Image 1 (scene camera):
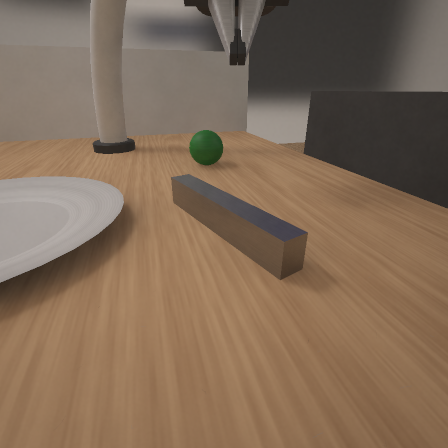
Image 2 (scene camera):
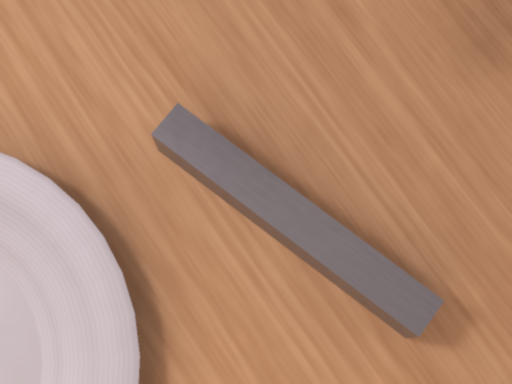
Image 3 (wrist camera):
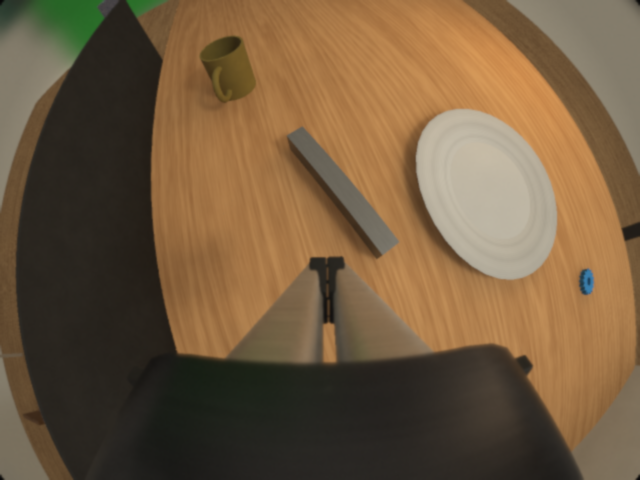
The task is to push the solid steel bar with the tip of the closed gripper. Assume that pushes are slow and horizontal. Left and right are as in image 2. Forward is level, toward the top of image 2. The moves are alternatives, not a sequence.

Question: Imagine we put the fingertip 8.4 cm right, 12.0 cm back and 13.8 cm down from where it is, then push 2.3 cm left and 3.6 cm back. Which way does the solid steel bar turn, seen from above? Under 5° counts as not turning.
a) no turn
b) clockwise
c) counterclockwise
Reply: b

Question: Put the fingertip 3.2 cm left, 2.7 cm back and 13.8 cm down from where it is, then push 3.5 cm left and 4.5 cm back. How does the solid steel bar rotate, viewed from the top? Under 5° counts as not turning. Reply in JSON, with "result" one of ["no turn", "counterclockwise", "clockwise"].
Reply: {"result": "counterclockwise"}

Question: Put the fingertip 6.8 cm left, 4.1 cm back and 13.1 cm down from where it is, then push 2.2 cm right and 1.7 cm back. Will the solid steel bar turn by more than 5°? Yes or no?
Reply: No

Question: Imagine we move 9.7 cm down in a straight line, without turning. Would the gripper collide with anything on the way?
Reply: No

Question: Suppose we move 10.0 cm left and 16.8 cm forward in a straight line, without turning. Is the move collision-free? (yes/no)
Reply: yes

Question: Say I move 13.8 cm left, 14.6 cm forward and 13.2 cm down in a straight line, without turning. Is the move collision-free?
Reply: No

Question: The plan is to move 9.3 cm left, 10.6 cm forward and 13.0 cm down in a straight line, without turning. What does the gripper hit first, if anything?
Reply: The ball

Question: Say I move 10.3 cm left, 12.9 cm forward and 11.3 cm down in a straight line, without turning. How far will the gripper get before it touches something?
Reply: About 16.3 cm
